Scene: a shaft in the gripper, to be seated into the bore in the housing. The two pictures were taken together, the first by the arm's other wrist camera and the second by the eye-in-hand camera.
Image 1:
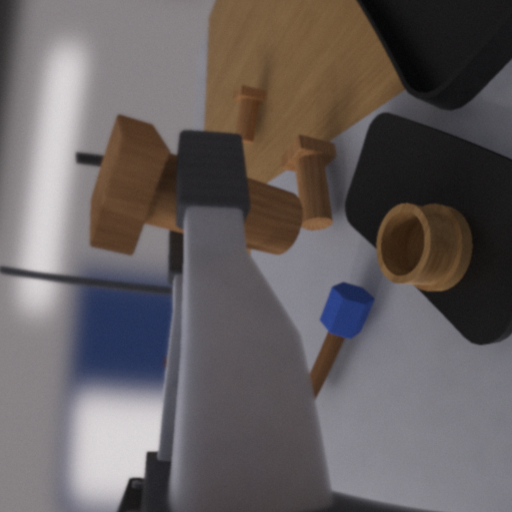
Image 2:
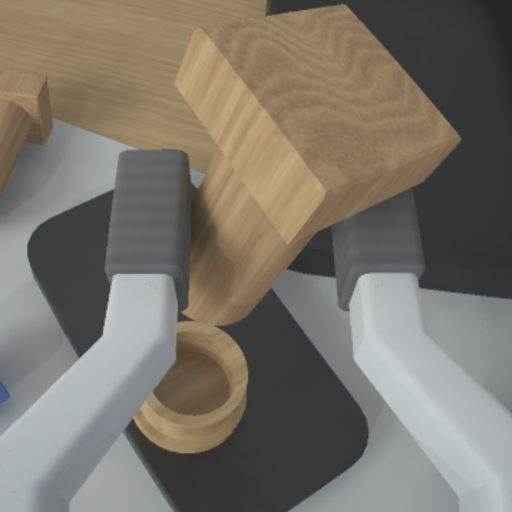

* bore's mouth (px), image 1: (401, 243)

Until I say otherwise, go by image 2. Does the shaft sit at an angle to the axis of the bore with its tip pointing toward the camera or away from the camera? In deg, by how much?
toward, 3 degrees

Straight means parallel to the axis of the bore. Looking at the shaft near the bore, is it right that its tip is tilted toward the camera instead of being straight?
Yes
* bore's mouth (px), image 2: (192, 372)
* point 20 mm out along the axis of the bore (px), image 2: (199, 340)

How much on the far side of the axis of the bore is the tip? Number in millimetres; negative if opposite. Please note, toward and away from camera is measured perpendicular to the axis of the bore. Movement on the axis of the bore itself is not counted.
1

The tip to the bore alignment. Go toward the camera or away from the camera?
toward
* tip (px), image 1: (282, 223)
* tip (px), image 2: (211, 278)
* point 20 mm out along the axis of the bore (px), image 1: (356, 237)
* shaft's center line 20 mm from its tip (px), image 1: (218, 205)
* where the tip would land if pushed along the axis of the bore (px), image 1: (400, 239)
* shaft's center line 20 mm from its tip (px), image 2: (250, 218)

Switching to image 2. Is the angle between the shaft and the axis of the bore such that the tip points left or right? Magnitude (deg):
left, 11 degrees
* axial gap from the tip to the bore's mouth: 46 mm
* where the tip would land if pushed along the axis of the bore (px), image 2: (192, 366)
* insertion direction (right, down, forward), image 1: [0.97, 0.13, 0.19]

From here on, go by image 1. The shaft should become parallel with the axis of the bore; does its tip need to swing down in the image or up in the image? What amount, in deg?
up, 7 degrees

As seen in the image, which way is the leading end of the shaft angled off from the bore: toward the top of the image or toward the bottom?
bottom
